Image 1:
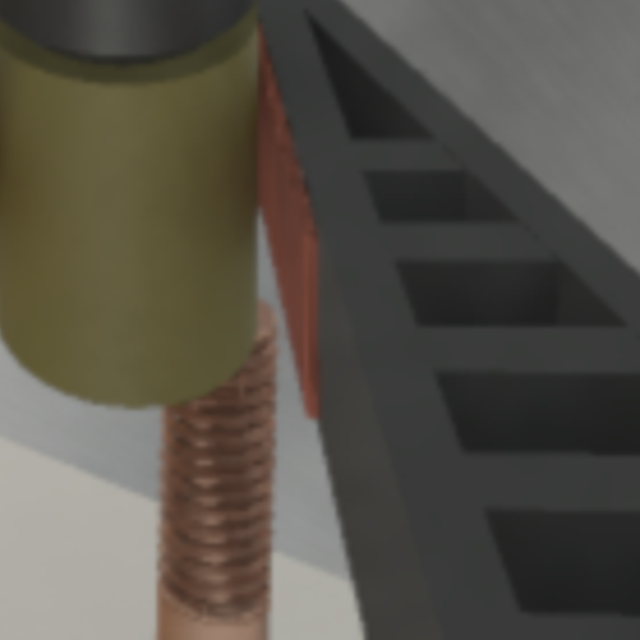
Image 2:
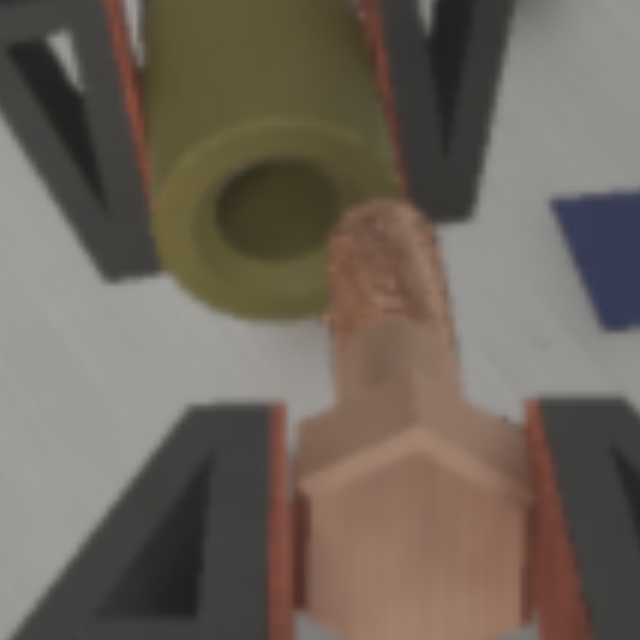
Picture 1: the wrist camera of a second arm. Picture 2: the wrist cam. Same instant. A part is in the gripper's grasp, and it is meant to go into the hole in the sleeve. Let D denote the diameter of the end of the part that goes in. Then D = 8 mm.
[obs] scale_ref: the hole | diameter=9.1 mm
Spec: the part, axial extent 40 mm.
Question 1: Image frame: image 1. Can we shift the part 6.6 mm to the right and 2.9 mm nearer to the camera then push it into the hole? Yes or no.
No. That move goes the wrong way. Swing the part's tail end 2 degrees to the right and 17 degrees further from the camera, pivoting on its tip. Move the part 6.6 mm to the left and 2.9 mm nearer to the camera. Then push it straight in.
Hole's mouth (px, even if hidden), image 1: [123, 312]
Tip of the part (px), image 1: [221, 308]
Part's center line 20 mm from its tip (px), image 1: [213, 597]
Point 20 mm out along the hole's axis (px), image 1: [129, 546]
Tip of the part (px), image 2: [384, 252]
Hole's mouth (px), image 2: [280, 226]
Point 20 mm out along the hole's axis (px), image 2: [313, 431]
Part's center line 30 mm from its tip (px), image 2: [405, 466]
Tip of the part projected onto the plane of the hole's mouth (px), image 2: [381, 237]
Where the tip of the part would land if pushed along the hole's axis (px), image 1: [221, 289]
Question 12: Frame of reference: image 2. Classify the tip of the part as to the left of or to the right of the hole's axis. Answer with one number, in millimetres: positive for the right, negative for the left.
6.8
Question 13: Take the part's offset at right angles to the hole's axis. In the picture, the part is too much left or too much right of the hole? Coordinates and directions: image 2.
Too much right
